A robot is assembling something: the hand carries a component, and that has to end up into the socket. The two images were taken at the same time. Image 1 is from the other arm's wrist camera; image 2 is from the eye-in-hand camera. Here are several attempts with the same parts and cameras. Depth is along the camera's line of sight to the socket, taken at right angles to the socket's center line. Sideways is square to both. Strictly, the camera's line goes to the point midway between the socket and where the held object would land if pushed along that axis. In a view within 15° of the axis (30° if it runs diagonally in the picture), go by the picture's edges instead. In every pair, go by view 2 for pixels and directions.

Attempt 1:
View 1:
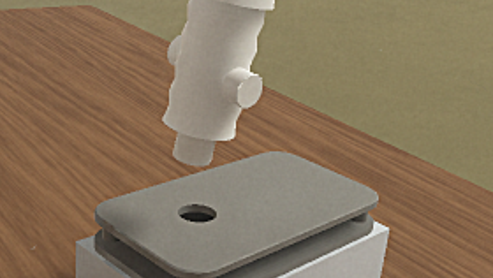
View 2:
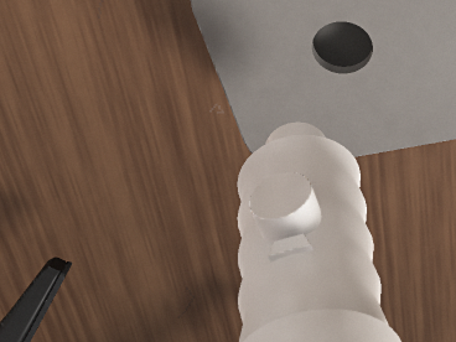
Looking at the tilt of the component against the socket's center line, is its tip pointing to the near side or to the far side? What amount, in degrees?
Near side, 1°
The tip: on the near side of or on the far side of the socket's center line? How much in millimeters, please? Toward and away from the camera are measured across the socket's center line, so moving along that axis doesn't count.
Far side, 6.7 mm
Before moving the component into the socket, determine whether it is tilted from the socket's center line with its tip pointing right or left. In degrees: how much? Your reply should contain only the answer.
Left, 9°
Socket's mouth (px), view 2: (342, 48)
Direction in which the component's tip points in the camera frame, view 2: [-0.16, -0.53, 0.83]
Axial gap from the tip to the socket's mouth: 18.7 mm

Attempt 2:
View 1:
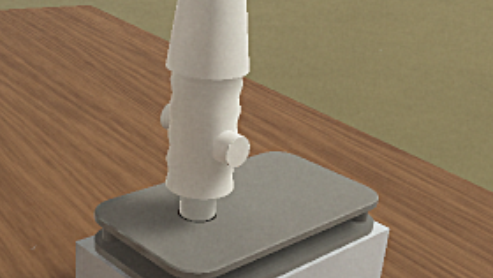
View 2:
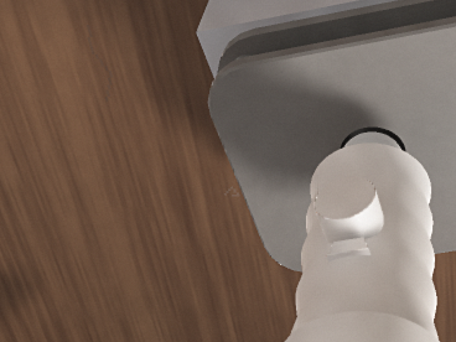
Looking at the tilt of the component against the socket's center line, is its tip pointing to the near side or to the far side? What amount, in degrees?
0°
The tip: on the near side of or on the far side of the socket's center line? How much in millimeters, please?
Far side, 0.2 mm
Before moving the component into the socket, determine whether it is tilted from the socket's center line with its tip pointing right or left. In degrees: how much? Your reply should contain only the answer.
0°
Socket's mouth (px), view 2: (372, 153)
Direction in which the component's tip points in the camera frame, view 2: [0.01, -0.51, 0.86]
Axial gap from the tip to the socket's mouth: 0.2 mm

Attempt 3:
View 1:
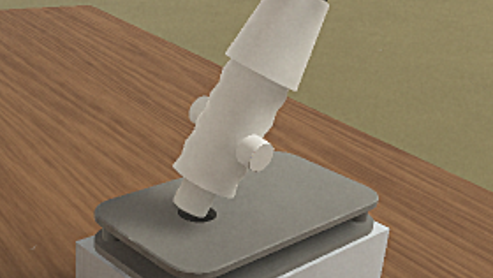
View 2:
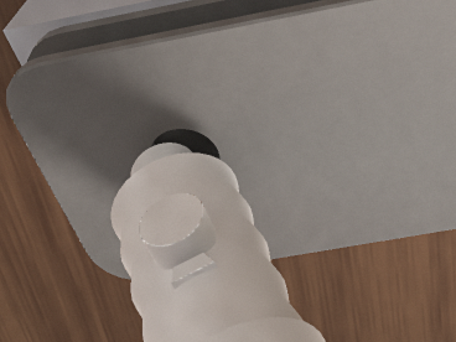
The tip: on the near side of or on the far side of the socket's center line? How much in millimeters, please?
Far side, 1.4 mm
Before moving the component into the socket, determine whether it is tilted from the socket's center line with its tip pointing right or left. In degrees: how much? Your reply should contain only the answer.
Left, 24°
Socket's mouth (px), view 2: (185, 156)
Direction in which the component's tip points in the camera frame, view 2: [-0.43, -0.49, 0.76]
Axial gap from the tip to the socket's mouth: 2.1 mm

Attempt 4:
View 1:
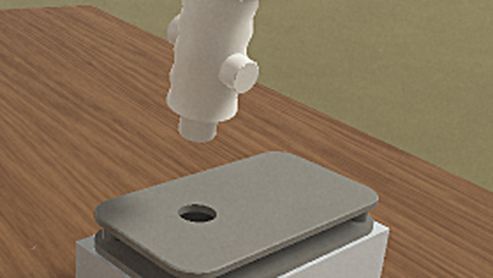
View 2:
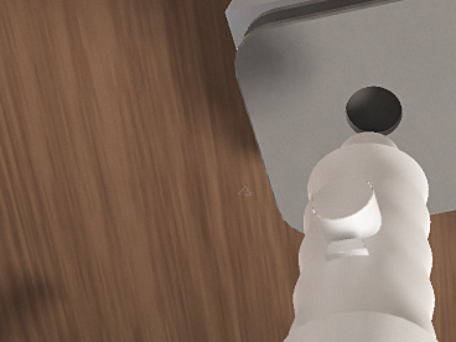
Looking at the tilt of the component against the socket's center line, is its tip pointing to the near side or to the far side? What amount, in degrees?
Near side, 10°
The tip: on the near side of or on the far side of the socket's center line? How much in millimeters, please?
Near side, 2.8 mm
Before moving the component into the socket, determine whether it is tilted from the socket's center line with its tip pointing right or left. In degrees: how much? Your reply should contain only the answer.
0°
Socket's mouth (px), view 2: (373, 112)
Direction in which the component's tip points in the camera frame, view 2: [0.00, -0.51, 0.86]
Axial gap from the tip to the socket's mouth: 21.3 mm

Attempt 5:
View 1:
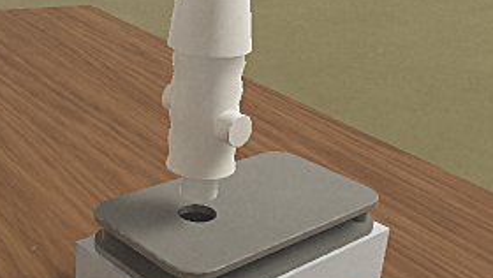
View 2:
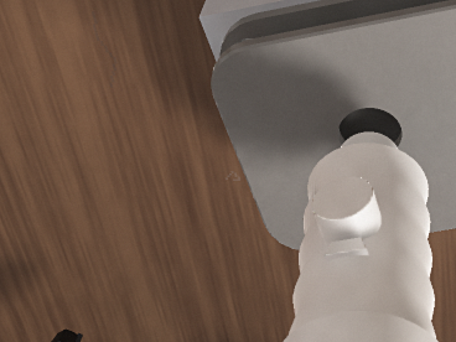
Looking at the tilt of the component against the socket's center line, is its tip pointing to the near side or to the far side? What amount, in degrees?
0°
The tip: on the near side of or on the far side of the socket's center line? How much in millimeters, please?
0.0 mm
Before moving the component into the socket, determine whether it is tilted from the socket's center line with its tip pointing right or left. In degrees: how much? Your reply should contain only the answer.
0°
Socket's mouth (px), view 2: (370, 134)
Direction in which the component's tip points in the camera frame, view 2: [0.00, -0.51, 0.86]
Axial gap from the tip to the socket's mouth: 5.3 mm
